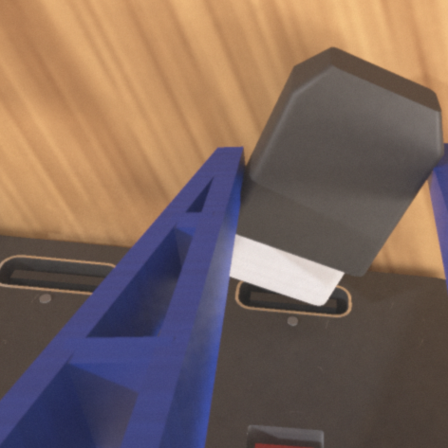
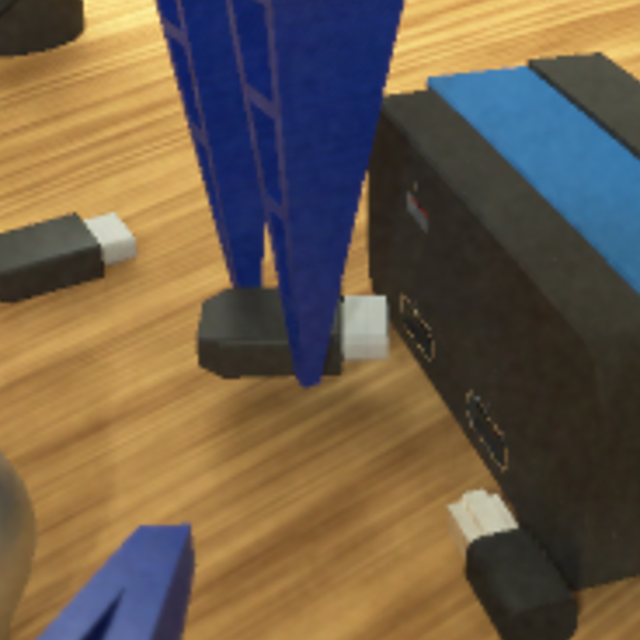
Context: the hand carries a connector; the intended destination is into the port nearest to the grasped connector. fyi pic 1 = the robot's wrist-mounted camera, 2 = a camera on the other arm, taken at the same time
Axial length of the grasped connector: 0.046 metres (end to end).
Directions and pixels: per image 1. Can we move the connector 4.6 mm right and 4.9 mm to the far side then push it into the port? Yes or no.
No. Swing the connector's rear end 18 deg left, pivoting on its tip. Then make that move, and slide it straight in.
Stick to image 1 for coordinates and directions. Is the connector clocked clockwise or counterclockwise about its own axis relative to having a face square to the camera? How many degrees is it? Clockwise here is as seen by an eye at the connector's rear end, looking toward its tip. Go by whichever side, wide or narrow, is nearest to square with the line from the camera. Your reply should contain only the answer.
counterclockwise, 16 deg
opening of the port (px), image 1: [294, 296]
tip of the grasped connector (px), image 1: [273, 277]
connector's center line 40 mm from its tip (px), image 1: [368, 109]
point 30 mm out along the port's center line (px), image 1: [311, 177]
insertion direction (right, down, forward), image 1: [-0.13, 0.84, 0.52]
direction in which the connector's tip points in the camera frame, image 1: [-0.43, 0.77, 0.47]
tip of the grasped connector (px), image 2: [387, 326]
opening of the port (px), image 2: [416, 327]
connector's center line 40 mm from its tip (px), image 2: [225, 332]
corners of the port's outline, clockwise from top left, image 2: [401, 292], [431, 335], [431, 363], [401, 319]
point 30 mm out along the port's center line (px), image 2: [301, 348]
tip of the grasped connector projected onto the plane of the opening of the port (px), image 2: [422, 320]
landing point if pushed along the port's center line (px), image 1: [269, 311]
